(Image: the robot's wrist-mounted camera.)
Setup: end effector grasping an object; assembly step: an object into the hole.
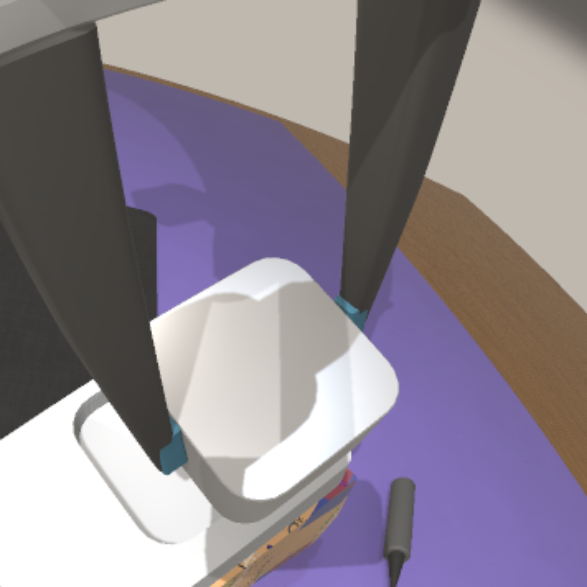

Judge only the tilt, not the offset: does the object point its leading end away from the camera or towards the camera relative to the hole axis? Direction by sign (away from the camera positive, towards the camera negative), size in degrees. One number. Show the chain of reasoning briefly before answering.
Leading end at [253, 408]
20 mm back along its center line: [263, 380]
If it were straight, that would be at [255, 372]
The difference has a component of 8.0 px towards the camera
At about 3.14 px/mm, that's 8.0 / 3.14 = 2.5 mm
Its rear end leans asin(2.5 / 20) = 7° that way, so its leading end points away from the camera
So: 7

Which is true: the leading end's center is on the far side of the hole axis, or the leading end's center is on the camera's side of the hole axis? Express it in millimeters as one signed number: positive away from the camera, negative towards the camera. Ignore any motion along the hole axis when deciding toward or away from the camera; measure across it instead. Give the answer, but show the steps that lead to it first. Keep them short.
Leading end at [253, 408], hole at [184, 430]
Gap along the axis ≈ 5.7 mm
Pushed straight in, it lands at [253, 417]
Its miss has a component of 10.0 px away from the camera
Scale that way ≈ 2.88 px/mm
Offset = 10.0 / 2.88 = 3.5 mm
So: 3.5
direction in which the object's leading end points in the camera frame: [-0.15, 0.38, 0.91]
